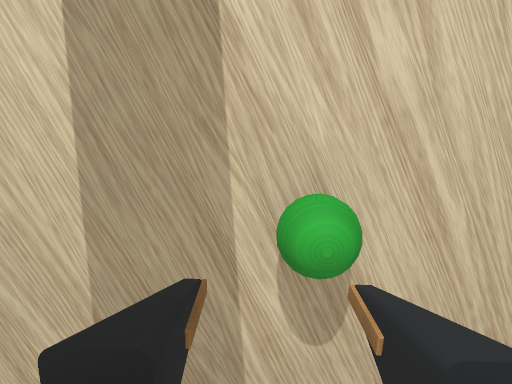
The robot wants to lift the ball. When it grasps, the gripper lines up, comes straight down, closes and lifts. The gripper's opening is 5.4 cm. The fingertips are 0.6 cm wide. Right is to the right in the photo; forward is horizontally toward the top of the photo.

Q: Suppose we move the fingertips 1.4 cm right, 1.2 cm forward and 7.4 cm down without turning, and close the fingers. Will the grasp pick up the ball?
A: No

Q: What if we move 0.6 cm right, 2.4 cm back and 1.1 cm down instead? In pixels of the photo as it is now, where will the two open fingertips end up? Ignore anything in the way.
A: [226, 322] and [350, 327]

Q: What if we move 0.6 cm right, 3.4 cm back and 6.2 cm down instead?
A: [235, 284] and [325, 287]
